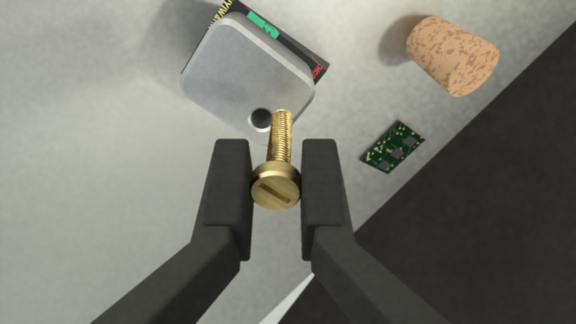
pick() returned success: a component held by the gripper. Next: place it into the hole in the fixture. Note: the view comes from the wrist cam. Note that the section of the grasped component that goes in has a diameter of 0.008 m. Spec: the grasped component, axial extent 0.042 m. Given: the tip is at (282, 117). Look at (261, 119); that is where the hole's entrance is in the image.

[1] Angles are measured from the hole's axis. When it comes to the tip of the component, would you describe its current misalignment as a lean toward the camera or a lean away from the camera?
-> Toward
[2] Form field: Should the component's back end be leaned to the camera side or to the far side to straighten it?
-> The back end should be leaned 9° to the camera side.
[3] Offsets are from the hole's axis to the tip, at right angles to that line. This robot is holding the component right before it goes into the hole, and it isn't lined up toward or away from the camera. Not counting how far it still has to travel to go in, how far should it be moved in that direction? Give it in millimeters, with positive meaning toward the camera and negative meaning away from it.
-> -7.2 mm
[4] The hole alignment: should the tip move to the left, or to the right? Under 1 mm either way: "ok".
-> left
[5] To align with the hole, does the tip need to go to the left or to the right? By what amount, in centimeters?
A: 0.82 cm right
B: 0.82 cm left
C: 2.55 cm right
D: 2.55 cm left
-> B
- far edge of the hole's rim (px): (260, 129)
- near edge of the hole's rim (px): (262, 109)
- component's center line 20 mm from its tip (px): (279, 148)
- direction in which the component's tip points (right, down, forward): [0.03, -0.62, 0.79]
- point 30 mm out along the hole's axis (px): (255, 152)
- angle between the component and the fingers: 16°
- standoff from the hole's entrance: 1.29 cm
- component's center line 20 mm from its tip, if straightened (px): (281, 140)
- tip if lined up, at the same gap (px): (259, 132)
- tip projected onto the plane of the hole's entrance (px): (282, 106)
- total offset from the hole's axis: 1.09 cm
